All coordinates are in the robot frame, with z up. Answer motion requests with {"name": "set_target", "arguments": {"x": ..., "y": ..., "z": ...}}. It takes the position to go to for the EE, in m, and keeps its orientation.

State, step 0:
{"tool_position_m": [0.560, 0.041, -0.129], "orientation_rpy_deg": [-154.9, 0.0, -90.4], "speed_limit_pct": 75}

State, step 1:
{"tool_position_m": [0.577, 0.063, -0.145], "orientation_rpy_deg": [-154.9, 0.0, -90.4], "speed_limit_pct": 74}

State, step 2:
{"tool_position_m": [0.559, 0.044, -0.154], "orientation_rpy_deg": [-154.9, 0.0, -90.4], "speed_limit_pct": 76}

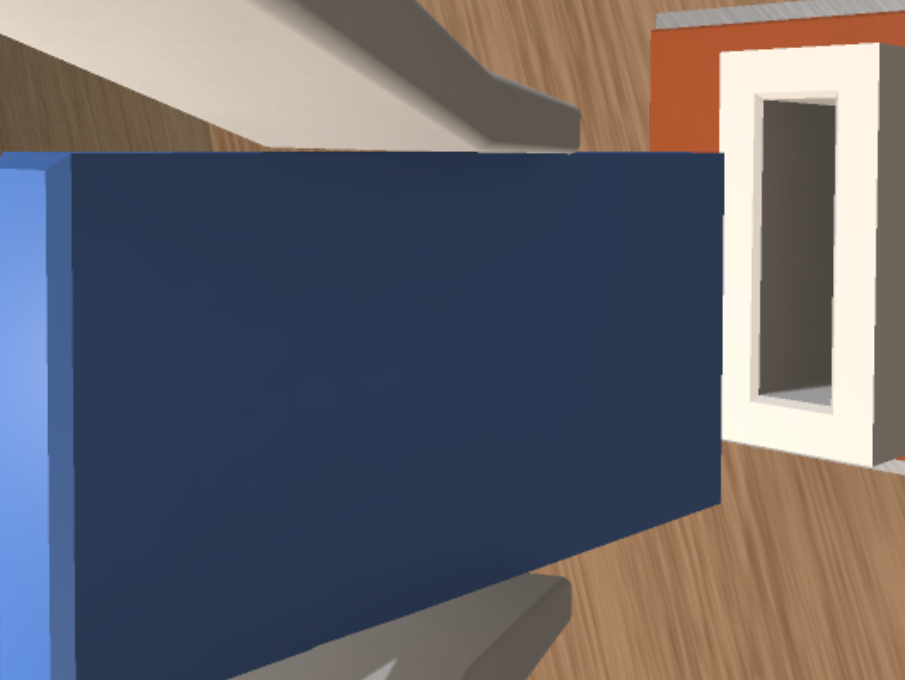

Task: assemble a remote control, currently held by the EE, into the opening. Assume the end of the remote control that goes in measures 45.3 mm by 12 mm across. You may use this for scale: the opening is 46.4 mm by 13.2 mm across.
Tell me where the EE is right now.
[0.559, 0.044, -0.154]
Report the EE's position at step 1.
[0.577, 0.063, -0.145]
